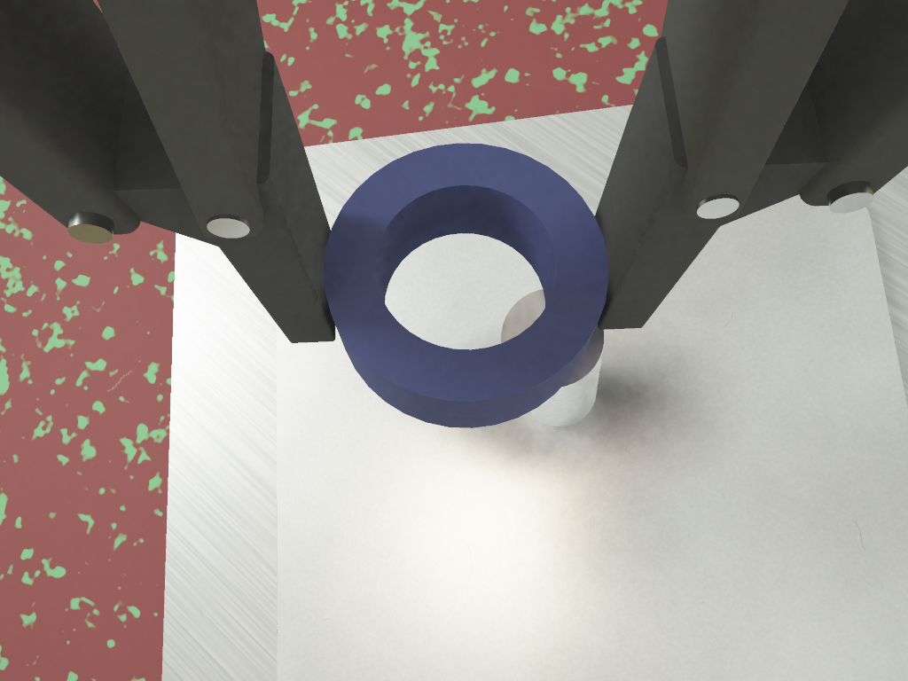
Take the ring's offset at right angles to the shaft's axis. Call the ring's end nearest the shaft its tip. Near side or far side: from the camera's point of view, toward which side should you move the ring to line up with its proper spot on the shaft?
Near side
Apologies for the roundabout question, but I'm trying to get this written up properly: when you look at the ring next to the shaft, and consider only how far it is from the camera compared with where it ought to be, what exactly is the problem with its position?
It's too far from the camera
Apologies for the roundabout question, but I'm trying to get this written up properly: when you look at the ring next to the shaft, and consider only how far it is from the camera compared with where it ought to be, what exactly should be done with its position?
Move it closer to the camera
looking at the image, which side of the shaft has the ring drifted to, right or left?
left
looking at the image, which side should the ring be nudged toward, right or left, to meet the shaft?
right
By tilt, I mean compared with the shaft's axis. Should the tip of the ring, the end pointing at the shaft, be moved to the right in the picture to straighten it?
Yes
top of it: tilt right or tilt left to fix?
left
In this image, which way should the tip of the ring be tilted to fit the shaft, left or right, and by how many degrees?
Right, 10 degrees
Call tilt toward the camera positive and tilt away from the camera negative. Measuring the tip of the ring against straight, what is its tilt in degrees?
+4°
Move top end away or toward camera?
toward
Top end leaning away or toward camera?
away
